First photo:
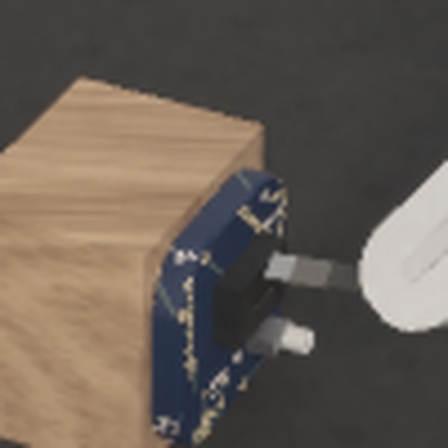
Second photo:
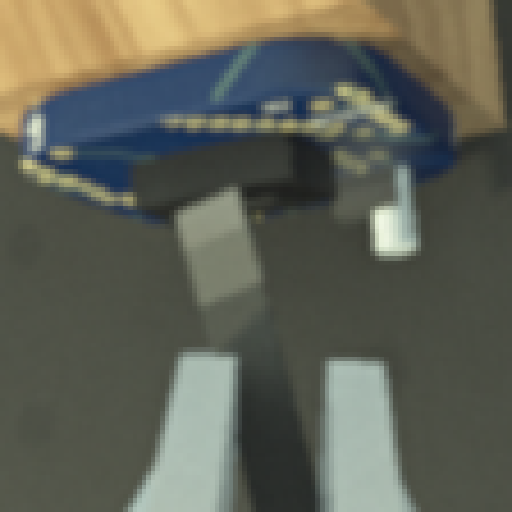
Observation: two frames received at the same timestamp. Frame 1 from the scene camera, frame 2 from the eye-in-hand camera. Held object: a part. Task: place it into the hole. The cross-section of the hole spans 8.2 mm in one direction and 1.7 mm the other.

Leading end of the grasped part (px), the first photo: (269, 266)
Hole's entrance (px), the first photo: (263, 294)
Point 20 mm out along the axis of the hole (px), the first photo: (375, 326)
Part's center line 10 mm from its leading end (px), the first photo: (328, 275)
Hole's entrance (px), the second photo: (236, 205)
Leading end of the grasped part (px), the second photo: (206, 201)
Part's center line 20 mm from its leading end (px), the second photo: (257, 392)
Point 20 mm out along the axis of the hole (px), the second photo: (250, 397)
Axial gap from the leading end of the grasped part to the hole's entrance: 0.9 mm
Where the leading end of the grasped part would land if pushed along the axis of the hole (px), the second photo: (206, 193)
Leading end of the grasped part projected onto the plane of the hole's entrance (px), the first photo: (264, 264)
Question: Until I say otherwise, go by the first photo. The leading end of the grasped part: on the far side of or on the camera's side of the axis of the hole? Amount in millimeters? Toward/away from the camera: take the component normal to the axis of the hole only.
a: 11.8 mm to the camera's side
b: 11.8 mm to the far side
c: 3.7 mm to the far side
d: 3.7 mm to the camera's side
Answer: d
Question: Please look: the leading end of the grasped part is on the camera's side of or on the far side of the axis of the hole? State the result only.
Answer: Camera's side
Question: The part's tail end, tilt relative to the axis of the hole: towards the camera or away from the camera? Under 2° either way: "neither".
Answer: Away
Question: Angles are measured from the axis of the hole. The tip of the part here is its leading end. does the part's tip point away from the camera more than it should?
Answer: no
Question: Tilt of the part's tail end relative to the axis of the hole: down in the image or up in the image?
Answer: Up
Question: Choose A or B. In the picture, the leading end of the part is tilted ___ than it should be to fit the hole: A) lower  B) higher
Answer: A
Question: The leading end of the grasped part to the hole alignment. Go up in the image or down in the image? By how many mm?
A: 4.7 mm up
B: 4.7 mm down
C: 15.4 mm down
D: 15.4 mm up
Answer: B
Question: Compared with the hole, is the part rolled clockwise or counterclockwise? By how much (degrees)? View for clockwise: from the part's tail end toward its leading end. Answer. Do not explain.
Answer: 0°
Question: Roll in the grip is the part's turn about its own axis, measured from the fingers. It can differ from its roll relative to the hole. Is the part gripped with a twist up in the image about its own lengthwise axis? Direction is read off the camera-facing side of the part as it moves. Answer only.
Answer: No
